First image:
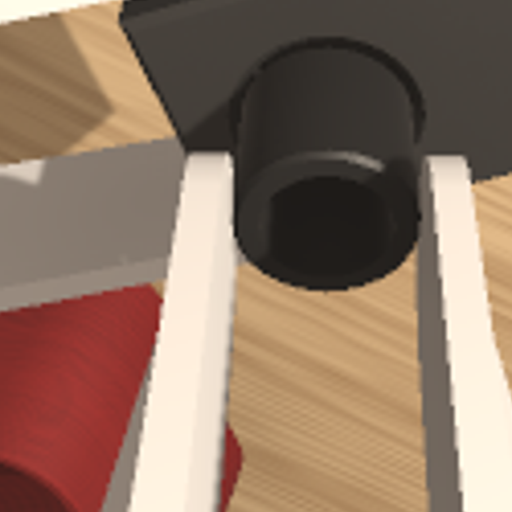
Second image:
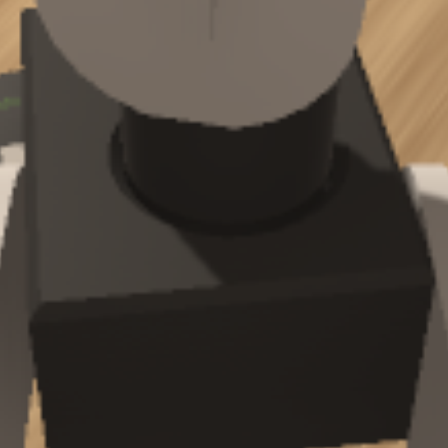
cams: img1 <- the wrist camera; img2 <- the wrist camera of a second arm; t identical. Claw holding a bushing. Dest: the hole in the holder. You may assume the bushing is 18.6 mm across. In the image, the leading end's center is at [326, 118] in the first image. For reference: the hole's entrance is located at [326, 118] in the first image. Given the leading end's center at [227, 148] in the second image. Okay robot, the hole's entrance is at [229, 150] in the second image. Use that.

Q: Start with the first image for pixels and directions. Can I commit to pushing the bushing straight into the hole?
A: Yes. It's lined up and straight, so slide it straight in.
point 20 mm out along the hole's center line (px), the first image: [326, 244]
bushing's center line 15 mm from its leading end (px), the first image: [326, 210]
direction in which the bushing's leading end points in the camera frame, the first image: [0.01, -0.61, 0.80]
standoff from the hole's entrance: 0.2 mm
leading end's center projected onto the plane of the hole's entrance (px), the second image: [227, 150]
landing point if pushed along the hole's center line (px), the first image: [326, 117]
